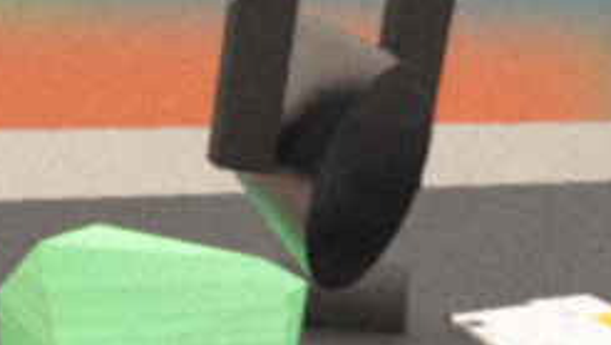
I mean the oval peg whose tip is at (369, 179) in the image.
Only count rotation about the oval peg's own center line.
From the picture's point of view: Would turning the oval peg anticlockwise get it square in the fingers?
Yes
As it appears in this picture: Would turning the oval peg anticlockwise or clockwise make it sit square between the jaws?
Anticlockwise
